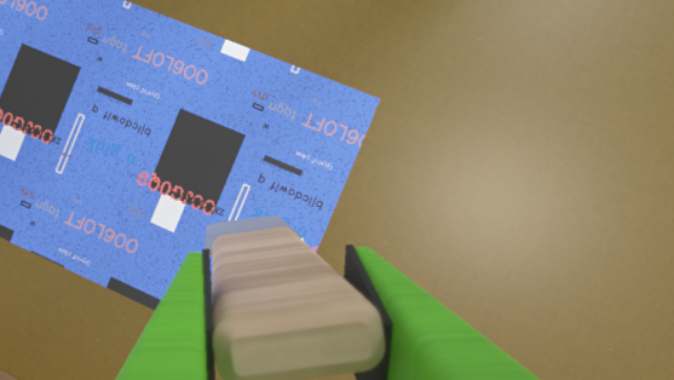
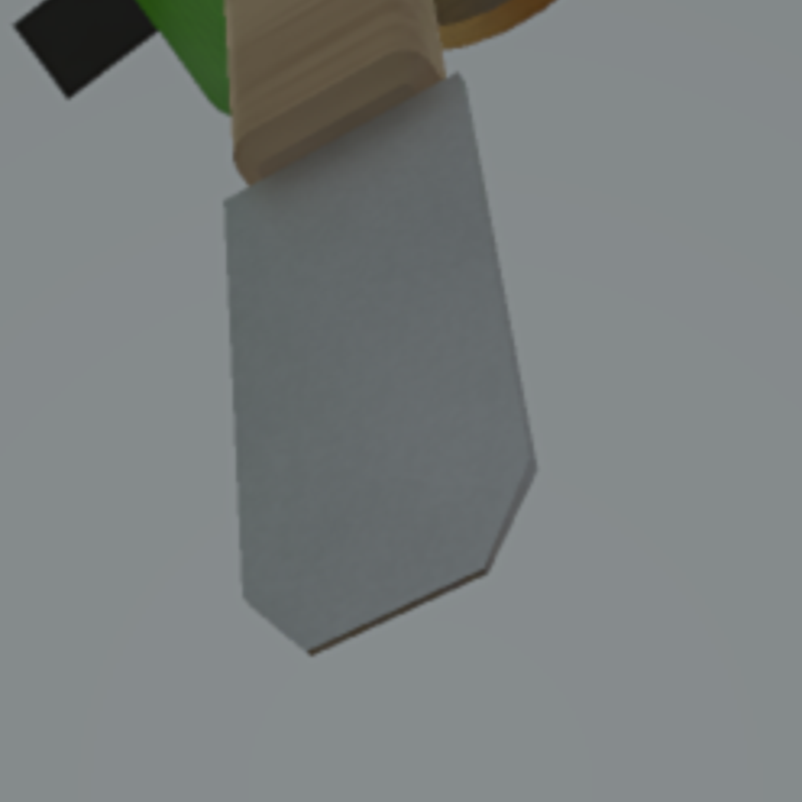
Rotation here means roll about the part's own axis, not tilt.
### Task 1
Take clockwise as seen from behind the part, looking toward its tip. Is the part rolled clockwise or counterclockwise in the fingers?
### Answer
Counterclockwise

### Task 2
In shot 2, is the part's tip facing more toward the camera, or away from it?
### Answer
Toward

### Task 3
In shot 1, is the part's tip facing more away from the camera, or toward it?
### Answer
Away
